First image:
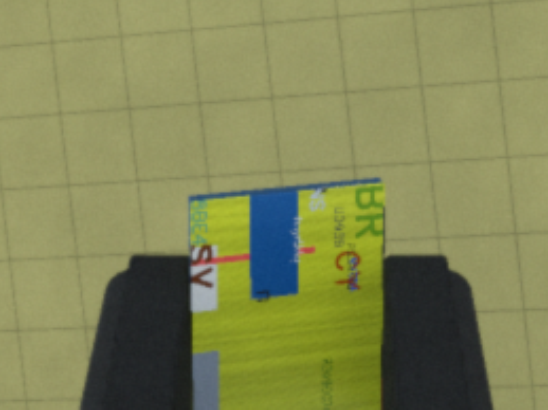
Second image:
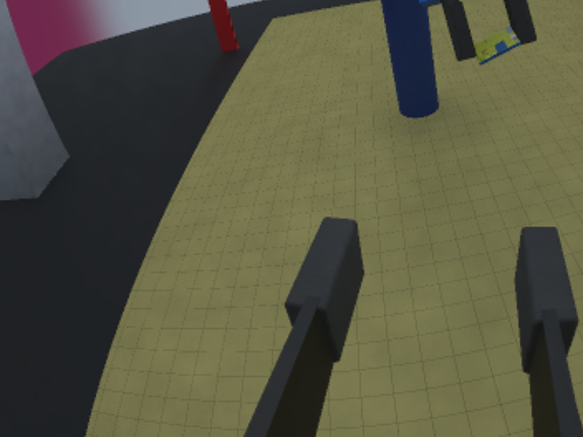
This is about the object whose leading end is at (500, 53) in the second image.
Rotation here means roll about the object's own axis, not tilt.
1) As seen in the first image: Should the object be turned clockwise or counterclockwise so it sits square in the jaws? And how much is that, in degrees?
14 degrees clockwise
